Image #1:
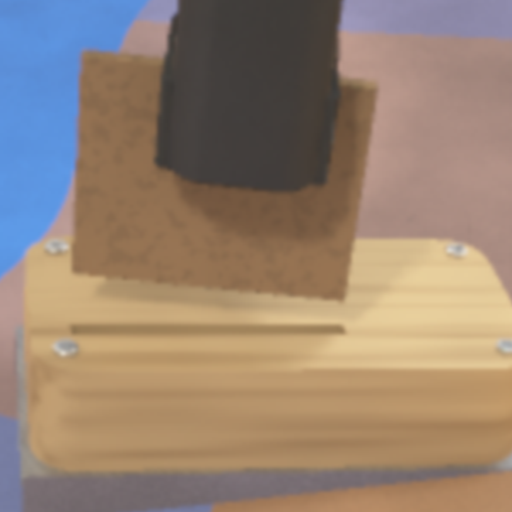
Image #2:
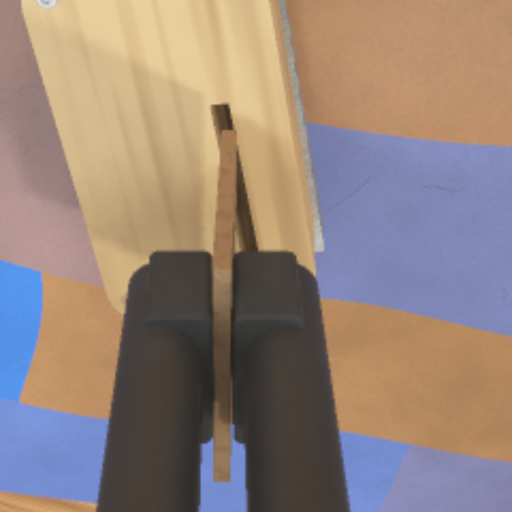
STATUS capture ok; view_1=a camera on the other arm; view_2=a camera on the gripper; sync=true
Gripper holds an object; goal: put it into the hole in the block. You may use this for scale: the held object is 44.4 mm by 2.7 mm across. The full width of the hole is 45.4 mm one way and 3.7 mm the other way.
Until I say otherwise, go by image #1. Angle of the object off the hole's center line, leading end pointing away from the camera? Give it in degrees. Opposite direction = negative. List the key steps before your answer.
If it were straight, the object would be seen about 61° from end-on
It's seen about 59° from end-on
Its back end leans 61 - 59 = 2° closer to the camera, so its leading end points farther from the camera
So: +2

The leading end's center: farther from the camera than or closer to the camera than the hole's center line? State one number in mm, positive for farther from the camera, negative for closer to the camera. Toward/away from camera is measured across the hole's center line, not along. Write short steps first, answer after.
Image #1: leading end at [208, 284], hole at [209, 329]
Image #2: leading end at [228, 228], hole at [239, 201]
Let g be the gap along the axis, d the offset away from image #1's camera, and s the offset to the right in image #1
s ≈ -0.8 mm
In image #1 it looks 7.3 mm out along the axis: 0.86 g + 0.51 d = 7.3
In image #2 it looks -1.5 mm across the axis (right is positive): -1.0 d - 0.07 s = -1.5
Solving: g = 7.6 mm, d = 1.6 mm
So: +1.6

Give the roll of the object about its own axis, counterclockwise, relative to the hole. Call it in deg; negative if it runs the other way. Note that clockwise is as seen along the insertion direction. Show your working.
Across its leading end, its midline runs from [72, 270] to [344, 298]
Matched to the hole, that would run from [71, 282] to [342, 285]
So it's rolled about 10° clockwise
So: -10

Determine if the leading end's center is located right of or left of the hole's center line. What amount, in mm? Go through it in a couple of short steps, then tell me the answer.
Leading end at [208, 284], hole at [209, 329]
Gap along the axis ≈ 7.5 mm
Pushed straight in, it lands at [205, 324]
Its miss has a component of 4.6 px left
Scale that way ≈ 6.08 px/mm
Offset = 4.6 / 6.08 = 0.8 mm
So: Left, 0.8 mm

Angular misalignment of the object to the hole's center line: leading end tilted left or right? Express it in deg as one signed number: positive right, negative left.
-1

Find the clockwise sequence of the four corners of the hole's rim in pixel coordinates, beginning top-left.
[70, 323], [342, 323], [346, 334], [71, 335]

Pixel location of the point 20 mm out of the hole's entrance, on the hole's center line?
[218, 220]

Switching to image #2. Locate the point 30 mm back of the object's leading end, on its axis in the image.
[223, 346]

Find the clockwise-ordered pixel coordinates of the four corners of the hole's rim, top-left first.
[209, 105], [229, 103], [265, 287], [248, 289]

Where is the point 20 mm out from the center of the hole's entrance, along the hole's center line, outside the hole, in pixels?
[233, 270]

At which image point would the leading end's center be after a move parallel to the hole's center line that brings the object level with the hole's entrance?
[231, 204]

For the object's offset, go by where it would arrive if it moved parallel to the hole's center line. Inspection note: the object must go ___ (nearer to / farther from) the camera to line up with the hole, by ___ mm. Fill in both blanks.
Nearer to, 0.9 mm
